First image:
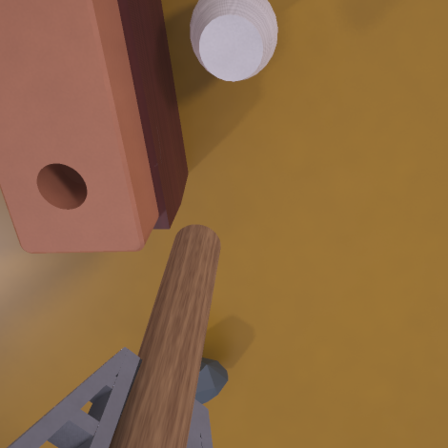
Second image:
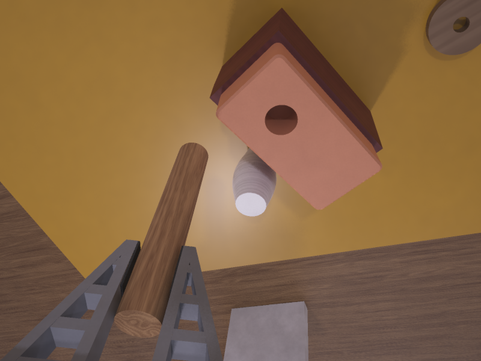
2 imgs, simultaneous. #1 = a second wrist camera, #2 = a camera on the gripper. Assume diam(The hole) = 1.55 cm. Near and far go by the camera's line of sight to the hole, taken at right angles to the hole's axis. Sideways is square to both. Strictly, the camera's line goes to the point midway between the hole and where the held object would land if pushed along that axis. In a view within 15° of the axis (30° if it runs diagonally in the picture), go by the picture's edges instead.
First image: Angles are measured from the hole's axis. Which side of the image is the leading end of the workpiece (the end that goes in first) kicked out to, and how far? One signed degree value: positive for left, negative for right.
2°
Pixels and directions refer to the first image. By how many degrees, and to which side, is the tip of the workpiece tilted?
2° to the left
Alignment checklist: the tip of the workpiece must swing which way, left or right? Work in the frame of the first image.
right
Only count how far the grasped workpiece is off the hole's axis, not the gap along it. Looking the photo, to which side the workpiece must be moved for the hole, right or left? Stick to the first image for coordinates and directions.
Left
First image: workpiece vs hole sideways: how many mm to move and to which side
43.5 mm, left
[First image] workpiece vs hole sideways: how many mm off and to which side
43.5 mm, right
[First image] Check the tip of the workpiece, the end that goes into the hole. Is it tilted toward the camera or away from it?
Away from it
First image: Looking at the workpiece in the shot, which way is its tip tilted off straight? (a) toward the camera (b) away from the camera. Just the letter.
b
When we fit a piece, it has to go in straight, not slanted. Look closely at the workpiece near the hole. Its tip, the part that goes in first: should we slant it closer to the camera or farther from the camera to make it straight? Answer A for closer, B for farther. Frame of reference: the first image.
A
